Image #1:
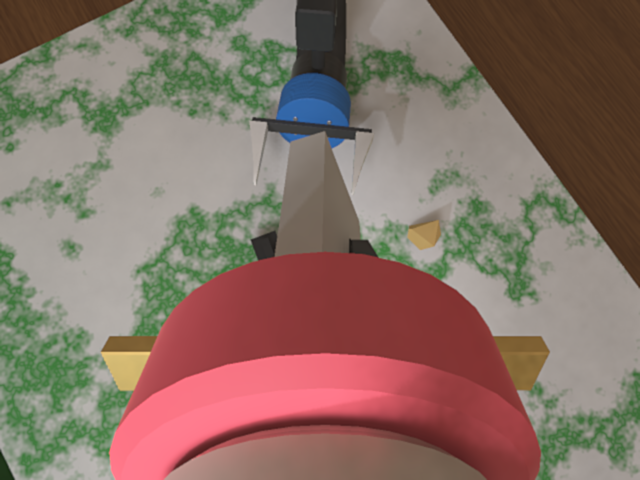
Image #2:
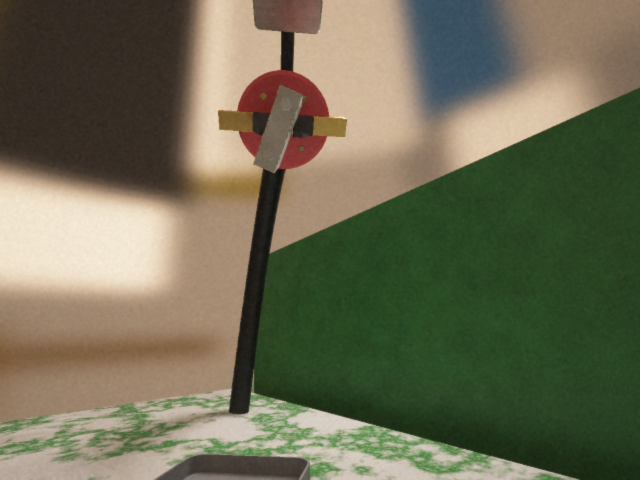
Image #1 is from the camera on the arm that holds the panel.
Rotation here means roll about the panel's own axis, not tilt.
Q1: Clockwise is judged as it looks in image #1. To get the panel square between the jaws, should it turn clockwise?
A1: yes
